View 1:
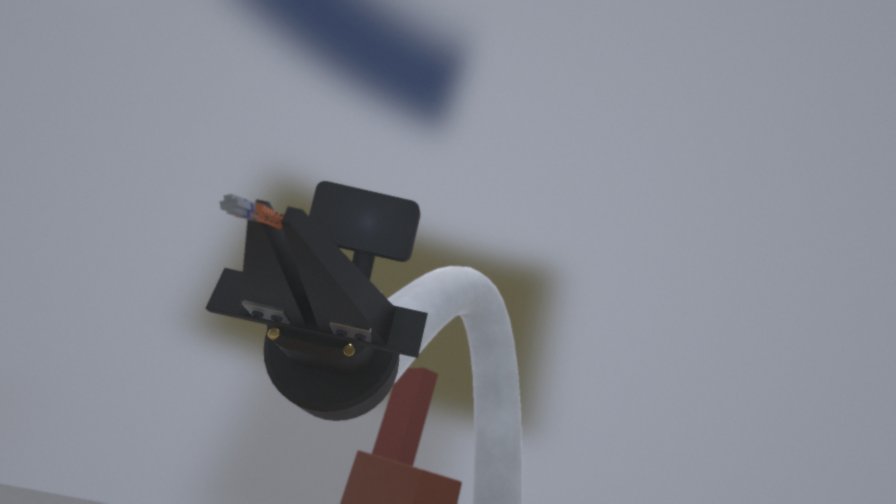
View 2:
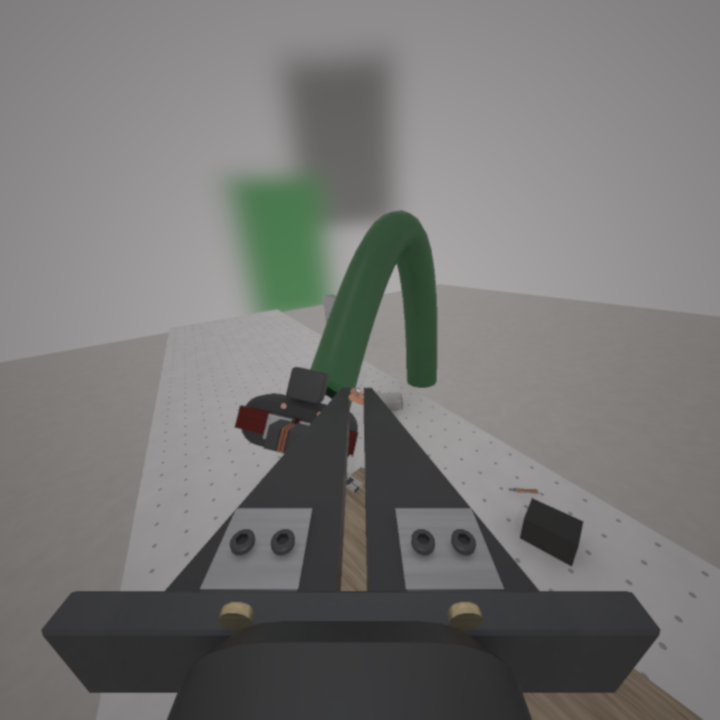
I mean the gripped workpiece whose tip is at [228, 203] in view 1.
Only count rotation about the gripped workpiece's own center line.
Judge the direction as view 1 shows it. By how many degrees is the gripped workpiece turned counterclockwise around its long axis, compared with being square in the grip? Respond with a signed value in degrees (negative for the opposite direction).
+24

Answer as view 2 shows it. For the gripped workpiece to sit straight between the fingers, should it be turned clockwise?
No
